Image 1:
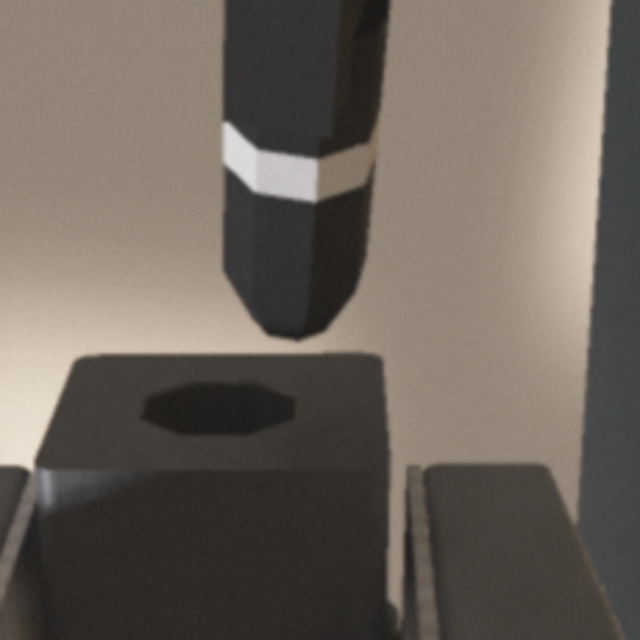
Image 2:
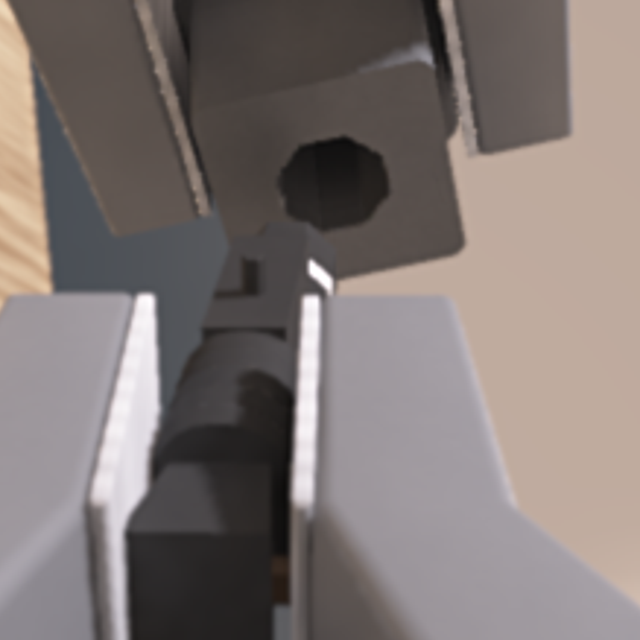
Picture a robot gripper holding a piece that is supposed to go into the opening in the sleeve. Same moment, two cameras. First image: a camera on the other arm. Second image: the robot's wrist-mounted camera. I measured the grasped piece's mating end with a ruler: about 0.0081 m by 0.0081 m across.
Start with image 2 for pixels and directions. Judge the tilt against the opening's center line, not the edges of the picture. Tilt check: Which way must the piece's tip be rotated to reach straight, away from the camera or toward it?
The tip must be rotated 20° toward the camera.

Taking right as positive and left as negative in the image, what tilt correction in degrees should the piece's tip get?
-6°

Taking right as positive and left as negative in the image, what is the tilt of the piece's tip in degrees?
6°

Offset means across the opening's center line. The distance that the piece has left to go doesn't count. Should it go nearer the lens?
Yes

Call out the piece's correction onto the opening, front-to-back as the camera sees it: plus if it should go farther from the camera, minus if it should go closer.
-3.1 mm

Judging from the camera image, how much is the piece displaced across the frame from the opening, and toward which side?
4.1 mm toward the left

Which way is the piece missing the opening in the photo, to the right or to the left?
It's missing it to the left.

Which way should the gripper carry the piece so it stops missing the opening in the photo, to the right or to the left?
It should carry it to the right.
